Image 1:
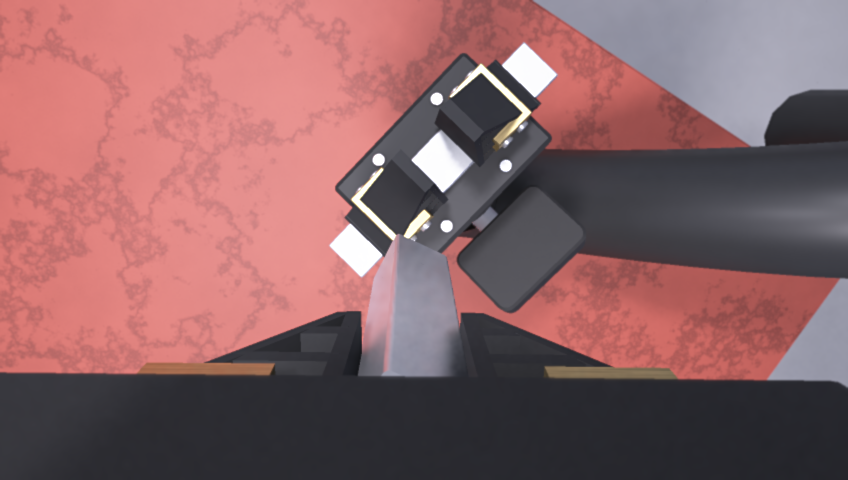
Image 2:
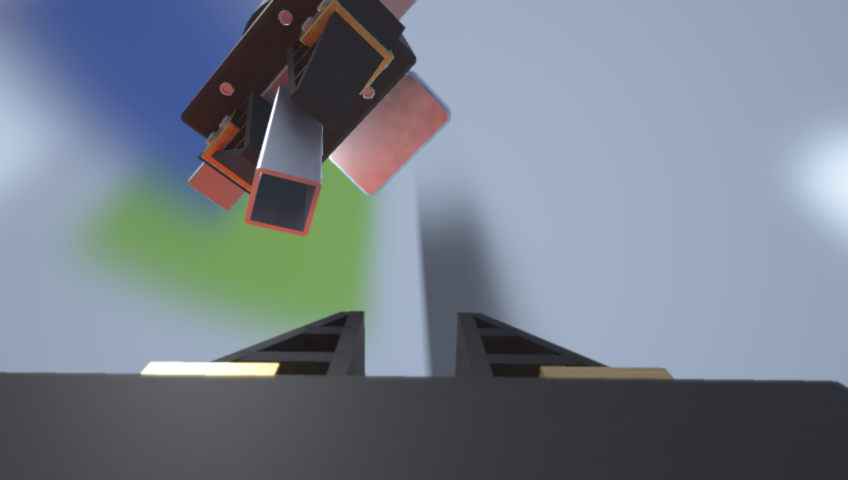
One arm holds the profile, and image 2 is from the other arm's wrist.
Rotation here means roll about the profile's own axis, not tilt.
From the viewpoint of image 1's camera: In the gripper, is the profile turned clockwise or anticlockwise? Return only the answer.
clockwise
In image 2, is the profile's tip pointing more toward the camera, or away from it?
toward
